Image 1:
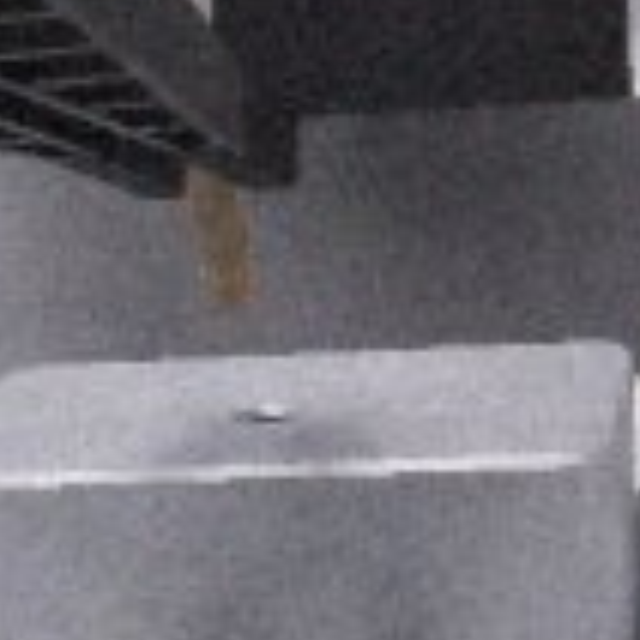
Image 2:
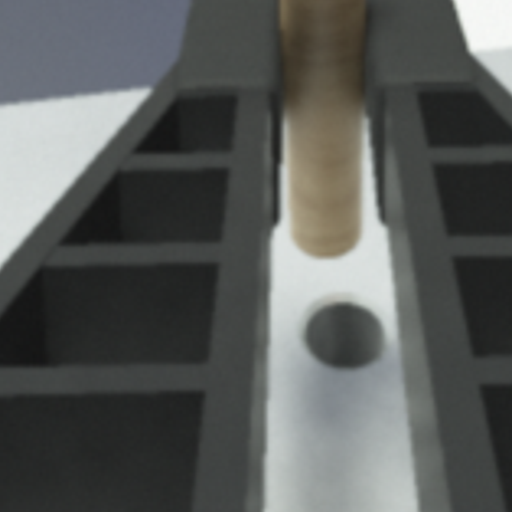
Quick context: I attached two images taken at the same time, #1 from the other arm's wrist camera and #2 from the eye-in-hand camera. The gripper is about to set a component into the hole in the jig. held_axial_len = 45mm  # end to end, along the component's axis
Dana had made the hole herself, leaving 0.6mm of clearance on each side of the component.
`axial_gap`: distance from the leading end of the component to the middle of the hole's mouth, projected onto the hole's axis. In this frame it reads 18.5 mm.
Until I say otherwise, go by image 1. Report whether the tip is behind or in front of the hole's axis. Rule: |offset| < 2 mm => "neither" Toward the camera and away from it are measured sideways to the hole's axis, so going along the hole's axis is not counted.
neither

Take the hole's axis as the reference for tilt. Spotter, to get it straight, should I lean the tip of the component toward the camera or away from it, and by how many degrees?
Toward the camera, 5°

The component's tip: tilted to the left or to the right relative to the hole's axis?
Right

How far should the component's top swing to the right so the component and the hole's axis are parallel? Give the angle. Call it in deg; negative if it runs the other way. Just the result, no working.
5
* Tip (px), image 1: (232, 302)
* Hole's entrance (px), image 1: (265, 415)
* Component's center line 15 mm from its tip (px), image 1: (215, 210)
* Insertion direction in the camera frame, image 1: [0.07, 0.98, 0.19]
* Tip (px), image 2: (326, 227)
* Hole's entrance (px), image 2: (345, 330)
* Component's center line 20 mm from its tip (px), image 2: (324, 103)
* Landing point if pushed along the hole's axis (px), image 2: (320, 344)
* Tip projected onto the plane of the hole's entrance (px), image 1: (243, 418)

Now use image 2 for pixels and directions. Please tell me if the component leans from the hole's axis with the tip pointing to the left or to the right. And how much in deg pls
2° right

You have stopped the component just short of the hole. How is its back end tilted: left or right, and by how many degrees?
Left, 2°

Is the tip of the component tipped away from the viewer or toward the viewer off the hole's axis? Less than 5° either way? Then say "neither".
Away
